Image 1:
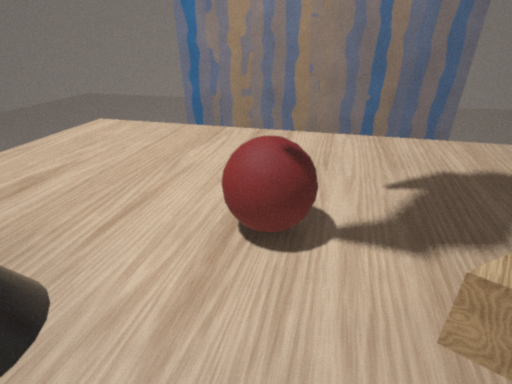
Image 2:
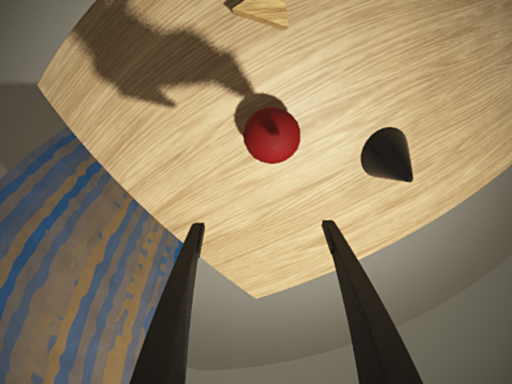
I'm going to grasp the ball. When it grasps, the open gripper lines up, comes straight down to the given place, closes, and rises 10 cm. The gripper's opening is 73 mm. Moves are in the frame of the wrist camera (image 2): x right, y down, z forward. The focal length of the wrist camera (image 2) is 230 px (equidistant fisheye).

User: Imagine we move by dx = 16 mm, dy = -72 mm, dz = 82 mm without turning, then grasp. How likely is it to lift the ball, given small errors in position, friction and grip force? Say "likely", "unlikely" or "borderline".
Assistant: borderline

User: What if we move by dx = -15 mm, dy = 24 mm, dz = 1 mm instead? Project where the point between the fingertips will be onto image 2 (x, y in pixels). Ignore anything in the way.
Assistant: (239, 261)

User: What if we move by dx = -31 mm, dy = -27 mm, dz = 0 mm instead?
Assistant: (213, 180)

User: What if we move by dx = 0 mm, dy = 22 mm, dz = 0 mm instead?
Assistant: (263, 259)

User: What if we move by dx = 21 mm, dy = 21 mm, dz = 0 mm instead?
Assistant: (297, 256)
